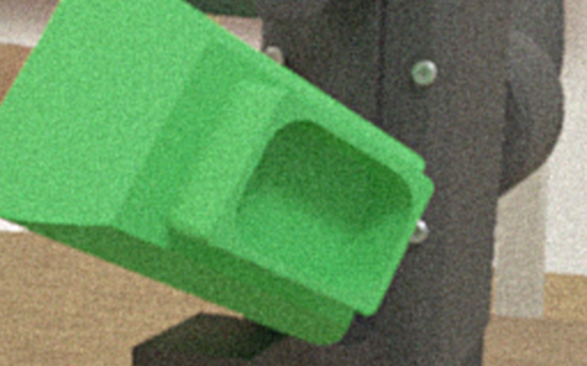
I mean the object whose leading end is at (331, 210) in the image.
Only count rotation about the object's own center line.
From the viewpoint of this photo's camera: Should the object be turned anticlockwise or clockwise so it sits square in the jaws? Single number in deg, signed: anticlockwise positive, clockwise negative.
28
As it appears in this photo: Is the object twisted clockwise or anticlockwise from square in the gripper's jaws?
Clockwise
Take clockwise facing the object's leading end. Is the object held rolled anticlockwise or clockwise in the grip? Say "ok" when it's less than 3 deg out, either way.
Clockwise
